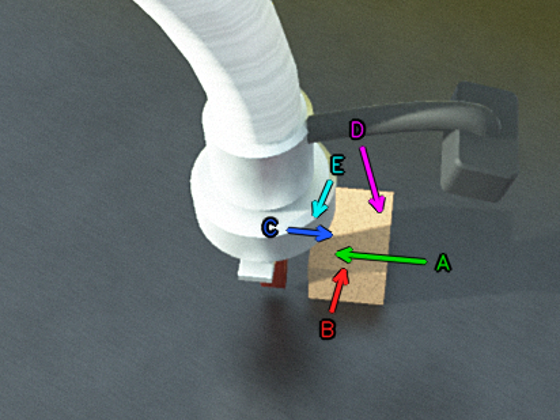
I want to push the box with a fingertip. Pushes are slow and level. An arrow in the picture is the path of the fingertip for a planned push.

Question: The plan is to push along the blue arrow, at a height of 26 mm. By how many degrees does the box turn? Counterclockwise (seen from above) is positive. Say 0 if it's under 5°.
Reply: 0
